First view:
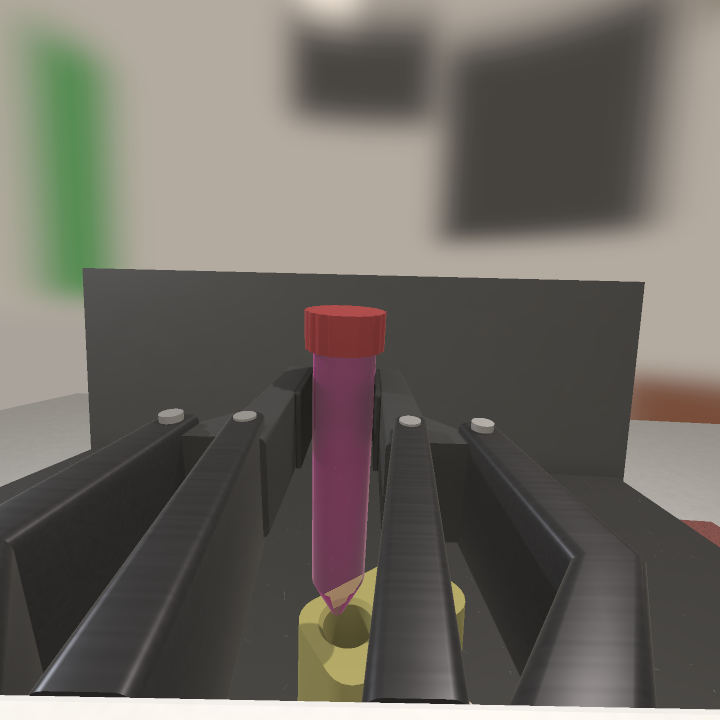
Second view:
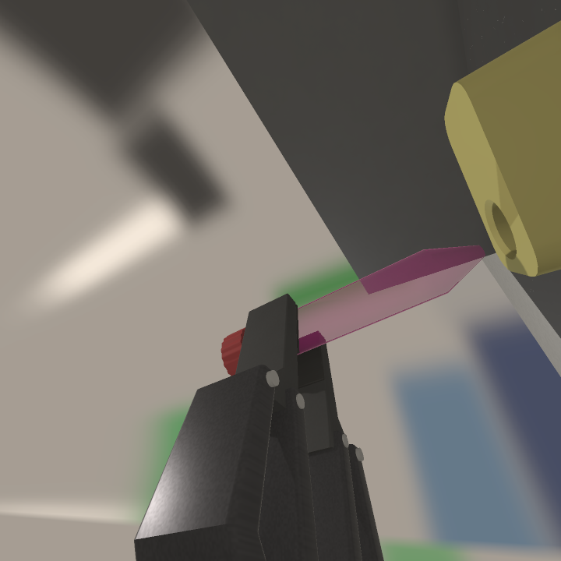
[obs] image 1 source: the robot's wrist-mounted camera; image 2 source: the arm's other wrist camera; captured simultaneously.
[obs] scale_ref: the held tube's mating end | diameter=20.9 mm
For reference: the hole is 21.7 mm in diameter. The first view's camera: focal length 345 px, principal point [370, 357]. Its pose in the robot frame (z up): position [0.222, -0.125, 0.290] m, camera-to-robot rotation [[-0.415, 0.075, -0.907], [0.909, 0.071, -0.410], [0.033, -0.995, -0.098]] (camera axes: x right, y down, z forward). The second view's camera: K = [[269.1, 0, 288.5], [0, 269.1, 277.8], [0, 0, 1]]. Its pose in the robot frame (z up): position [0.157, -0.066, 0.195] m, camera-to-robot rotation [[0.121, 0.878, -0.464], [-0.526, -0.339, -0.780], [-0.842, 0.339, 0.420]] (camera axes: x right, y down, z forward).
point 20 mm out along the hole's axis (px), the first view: [349, 577]
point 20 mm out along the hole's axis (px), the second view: [444, 249]
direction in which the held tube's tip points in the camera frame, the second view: [0.86, -0.44, -0.28]
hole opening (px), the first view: [348, 620]
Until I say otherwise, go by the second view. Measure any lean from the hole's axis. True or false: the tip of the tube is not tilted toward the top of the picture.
False
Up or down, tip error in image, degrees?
Up 6°
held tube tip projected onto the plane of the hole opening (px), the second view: [504, 243]
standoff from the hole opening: 8.2 mm
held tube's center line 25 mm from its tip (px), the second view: [420, 277]
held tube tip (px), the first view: [337, 609]
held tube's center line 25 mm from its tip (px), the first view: [338, 560]
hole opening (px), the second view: [499, 229]
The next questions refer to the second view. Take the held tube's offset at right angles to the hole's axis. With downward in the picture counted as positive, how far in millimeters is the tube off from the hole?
+5.7 mm
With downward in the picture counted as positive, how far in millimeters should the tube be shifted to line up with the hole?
-5.7 mm
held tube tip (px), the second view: [481, 250]
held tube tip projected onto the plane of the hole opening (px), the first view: [336, 627]
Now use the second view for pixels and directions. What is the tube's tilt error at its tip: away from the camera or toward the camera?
The tip is off by 8° away from the camera.
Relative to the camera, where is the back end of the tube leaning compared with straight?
Toward the camera
